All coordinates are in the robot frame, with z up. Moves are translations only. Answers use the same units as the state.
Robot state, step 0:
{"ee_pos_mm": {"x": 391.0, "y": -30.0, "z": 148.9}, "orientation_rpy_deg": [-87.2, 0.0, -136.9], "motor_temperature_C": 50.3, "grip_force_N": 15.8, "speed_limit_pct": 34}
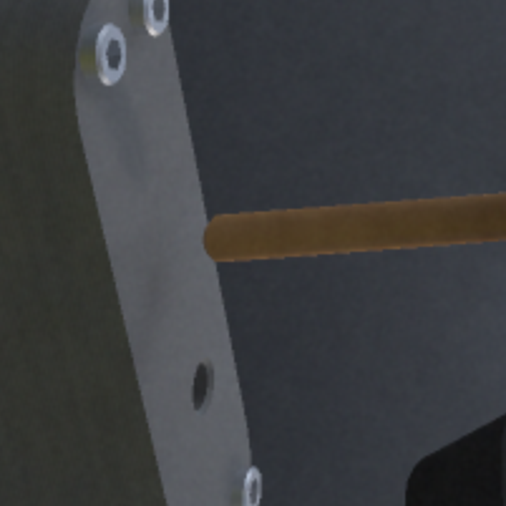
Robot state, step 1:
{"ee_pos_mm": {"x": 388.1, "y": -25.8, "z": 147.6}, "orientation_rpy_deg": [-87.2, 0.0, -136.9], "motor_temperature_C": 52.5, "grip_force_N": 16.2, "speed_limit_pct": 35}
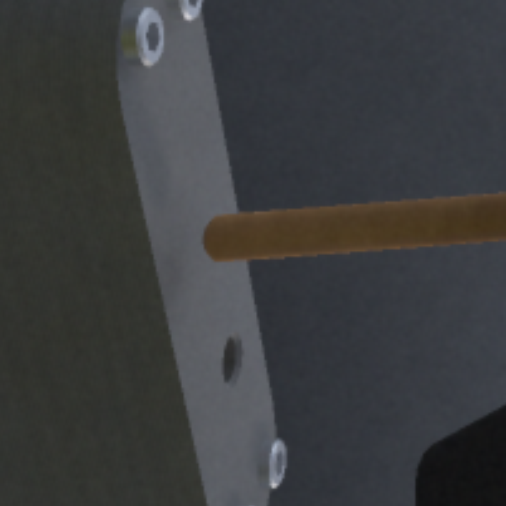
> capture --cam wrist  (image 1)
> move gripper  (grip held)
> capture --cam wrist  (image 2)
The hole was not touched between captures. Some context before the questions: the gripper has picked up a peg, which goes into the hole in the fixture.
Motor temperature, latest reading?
52.5 C

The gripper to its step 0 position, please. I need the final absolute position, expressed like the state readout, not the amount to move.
{"x": 391.0, "y": -30.0, "z": 148.9}
